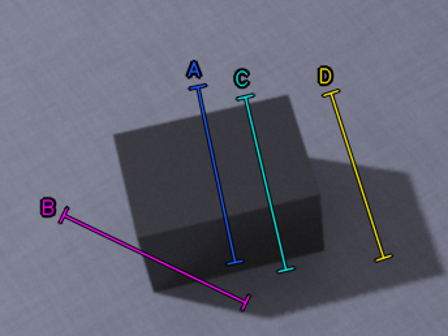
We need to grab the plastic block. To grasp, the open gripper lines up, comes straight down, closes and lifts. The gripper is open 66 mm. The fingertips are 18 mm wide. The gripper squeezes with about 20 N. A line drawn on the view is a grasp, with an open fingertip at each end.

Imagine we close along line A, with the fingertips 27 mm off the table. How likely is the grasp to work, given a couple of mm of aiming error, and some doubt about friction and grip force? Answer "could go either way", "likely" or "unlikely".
likely
